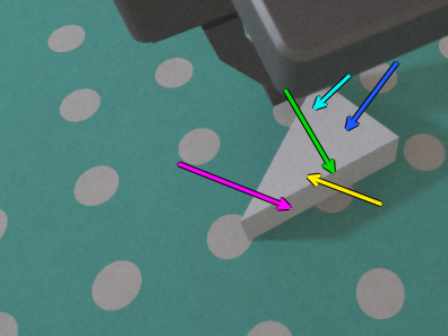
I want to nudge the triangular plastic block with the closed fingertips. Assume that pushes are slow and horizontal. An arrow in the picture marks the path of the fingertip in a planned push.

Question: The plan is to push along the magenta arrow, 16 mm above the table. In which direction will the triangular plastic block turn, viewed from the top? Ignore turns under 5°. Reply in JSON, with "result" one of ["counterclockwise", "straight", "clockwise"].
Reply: {"result": "counterclockwise"}
